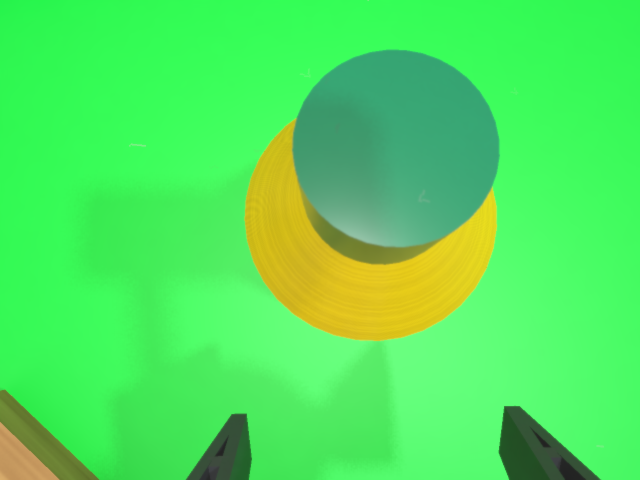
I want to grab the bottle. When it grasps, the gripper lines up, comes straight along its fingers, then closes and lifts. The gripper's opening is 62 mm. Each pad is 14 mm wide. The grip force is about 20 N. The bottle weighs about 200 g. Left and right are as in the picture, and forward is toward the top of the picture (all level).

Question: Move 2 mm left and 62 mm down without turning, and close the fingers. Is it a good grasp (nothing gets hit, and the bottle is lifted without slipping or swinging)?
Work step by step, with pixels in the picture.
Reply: Open fingertips: (272, 395) and (438, 391)
Their height above the table: 15 mm
Way in: clear.
Between the pads: nothing. They close 20 mm to the side of it.
Answer: No
